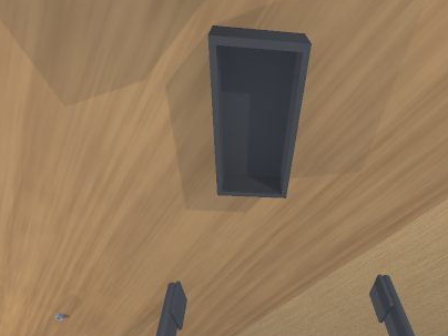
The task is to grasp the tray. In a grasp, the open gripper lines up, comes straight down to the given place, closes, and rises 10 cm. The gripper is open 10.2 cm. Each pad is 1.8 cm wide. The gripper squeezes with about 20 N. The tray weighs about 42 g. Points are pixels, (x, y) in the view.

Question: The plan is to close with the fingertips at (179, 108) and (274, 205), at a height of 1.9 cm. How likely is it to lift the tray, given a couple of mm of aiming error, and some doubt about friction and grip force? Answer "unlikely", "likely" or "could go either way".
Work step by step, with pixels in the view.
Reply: Way in: clear.
The fingers overlap it by 0.9 cm from their tips.
They meet a corner or a slope.
That's too steep for friction to hold.
Answer: unlikely
